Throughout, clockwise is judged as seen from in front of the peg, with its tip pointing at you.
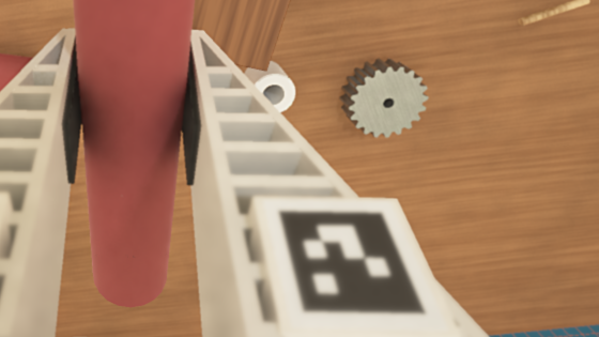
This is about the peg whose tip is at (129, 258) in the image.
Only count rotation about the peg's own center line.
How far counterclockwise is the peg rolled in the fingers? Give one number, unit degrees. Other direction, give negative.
-2
